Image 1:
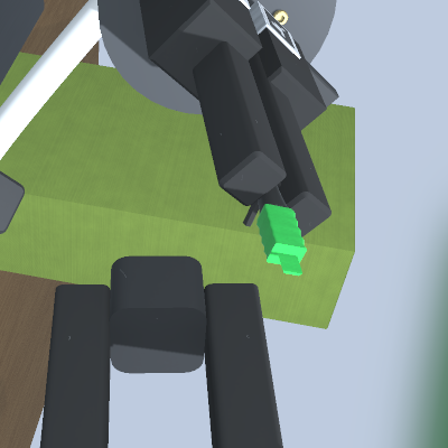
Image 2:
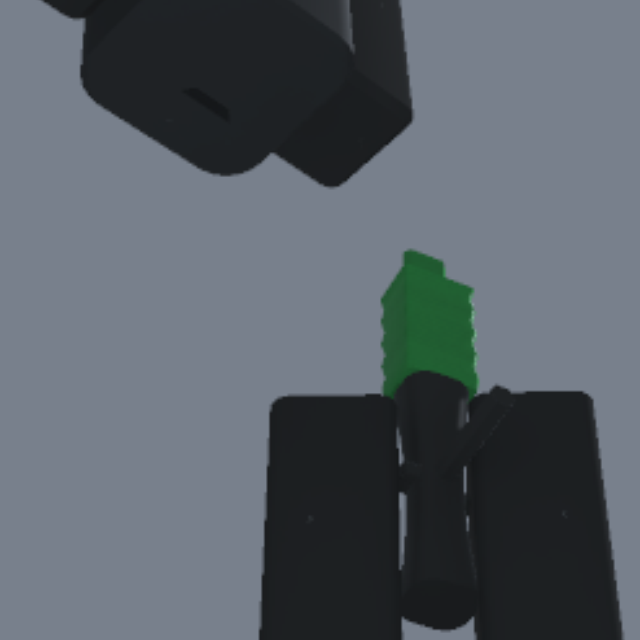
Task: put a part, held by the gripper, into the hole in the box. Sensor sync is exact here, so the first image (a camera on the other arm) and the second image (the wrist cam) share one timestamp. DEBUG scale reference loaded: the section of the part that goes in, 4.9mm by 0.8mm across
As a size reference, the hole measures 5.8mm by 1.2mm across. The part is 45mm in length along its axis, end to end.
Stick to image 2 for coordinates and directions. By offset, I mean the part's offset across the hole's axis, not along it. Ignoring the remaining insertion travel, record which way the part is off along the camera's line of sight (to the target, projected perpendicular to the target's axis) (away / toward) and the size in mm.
Away, 20.5 mm

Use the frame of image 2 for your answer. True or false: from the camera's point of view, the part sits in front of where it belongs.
False

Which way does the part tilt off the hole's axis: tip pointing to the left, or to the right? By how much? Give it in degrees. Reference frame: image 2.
right, 3 degrees

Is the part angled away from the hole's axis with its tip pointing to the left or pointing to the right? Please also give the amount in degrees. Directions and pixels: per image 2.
right, 3 degrees

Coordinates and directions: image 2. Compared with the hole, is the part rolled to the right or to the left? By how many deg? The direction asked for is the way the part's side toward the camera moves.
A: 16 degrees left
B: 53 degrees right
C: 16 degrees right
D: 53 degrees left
A

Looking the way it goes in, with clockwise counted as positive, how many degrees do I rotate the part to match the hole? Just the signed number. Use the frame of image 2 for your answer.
+16

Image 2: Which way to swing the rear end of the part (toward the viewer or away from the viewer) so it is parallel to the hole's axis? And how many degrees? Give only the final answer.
away, 3 degrees

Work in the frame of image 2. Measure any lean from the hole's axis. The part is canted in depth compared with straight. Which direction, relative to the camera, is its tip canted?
Away from the camera
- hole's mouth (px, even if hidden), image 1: [162, 278]
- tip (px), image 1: [292, 273]
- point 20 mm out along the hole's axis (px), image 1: [160, 219]
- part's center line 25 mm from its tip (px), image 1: [270, 202]
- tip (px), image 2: [425, 257]
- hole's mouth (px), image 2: [209, 102]
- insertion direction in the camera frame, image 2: [-0.10, -0.74, 0.67]
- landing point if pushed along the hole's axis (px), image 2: [425, 255]
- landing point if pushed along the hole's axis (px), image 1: [292, 274]

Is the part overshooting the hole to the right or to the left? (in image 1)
right

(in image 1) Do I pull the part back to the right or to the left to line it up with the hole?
left
